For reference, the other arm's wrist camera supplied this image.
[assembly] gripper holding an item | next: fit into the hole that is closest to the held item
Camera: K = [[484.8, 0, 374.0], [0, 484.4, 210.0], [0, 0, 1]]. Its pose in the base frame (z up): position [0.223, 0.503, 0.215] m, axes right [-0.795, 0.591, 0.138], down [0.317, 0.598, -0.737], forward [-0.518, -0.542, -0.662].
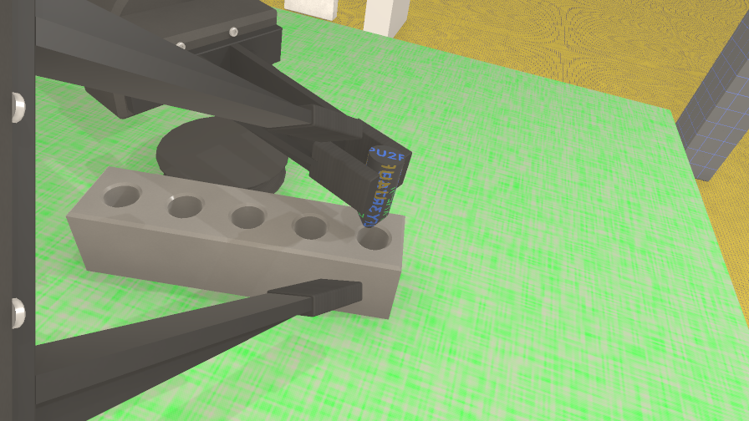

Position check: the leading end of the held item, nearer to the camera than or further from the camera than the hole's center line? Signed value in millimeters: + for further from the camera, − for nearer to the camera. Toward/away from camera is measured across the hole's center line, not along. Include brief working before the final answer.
Leading end at (367, 224), hole at (373, 236)
Gap along the axis ≈ 7.4 mm
Pushed straight in, it lands at (366, 234)
Its miss has a component of 0.2 px further from the camera
Scale that way ≈ 1.37 px/mm
Offset = 0.2 / 1.37 = 0.1 mm
So: 0.1
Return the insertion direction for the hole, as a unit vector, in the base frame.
[0.00, 0.00, -1.00]
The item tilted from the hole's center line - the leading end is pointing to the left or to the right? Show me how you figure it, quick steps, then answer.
Leading end at (367, 224)
30 mm back along its center line: (381, 175)
If it were straight, that would be at (376, 177)
The difference has a component of 4.7 px to the right
At about 2.17 px/mm, that's 4.7 / 2.17 = 2.2 mm
Its back end leans asin(2.2 / 30) = 4° that way, so its leading end points to the left
So: Left
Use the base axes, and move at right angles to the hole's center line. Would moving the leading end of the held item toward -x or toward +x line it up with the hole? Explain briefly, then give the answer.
Move to the right ≈ 3.7 mm, along [-0.72, 0.69, 0.00]
Move further from the camera ≈ -0.2 mm, along [-0.69, -0.72, 0.00]
x: 3.7 × -0.72 + -0.2 × -0.69 = -2.5 mm
So: -x
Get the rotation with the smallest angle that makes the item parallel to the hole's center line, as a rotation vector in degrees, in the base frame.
[-1, 7, 0]
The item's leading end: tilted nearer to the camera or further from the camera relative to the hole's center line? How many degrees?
5° nearer
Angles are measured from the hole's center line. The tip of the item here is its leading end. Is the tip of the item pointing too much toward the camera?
Yes
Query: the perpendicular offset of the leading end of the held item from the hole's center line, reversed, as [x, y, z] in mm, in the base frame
[-2.6, 2.7, 0.0]
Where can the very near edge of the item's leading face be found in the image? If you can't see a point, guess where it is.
(367, 227)
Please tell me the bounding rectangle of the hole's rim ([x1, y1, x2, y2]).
[356, 224, 389, 248]
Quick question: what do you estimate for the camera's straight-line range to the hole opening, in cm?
24.8 cm
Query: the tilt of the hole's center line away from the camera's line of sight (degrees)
46
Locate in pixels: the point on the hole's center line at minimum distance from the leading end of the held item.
(375, 225)
